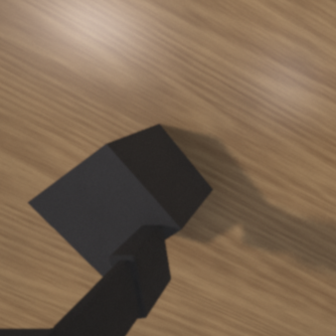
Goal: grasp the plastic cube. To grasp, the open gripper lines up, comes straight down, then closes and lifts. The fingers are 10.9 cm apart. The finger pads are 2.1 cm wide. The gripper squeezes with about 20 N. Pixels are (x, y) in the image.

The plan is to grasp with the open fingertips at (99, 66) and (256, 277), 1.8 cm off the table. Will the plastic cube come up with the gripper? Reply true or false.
true
